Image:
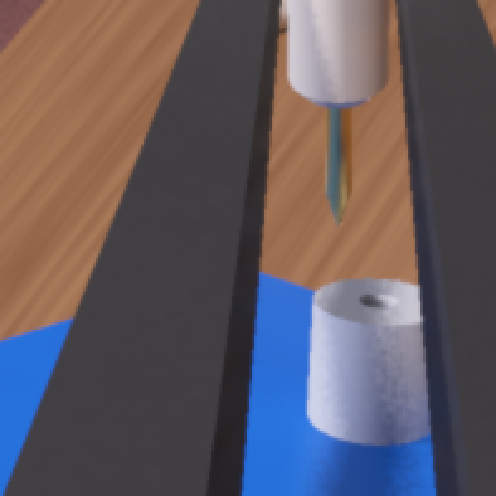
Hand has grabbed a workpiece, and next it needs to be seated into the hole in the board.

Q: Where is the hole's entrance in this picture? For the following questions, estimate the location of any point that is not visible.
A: [378, 300]
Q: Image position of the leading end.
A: [338, 224]
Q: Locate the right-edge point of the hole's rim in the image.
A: [395, 302]
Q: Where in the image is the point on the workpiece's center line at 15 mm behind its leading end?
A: [338, 123]
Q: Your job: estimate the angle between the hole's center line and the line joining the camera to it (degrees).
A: 70
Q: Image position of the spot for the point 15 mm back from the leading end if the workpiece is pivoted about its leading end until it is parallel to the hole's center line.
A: [344, 108]
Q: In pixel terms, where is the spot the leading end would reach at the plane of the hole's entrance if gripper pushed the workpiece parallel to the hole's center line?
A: [335, 293]
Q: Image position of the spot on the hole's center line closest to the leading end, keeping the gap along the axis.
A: [382, 231]
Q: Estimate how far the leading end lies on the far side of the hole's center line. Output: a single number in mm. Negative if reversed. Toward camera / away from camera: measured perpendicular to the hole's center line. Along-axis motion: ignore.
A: 1.8
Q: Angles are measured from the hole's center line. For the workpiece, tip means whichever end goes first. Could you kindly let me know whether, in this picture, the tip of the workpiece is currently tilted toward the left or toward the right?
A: The tip is tilted toward the right.
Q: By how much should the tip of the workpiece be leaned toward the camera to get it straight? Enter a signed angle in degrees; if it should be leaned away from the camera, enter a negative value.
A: 20°
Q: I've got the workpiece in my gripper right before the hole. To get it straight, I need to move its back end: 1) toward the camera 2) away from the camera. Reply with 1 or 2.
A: 2
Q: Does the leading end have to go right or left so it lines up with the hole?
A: Right
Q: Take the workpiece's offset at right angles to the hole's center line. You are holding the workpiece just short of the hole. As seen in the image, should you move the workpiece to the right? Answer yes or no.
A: Yes
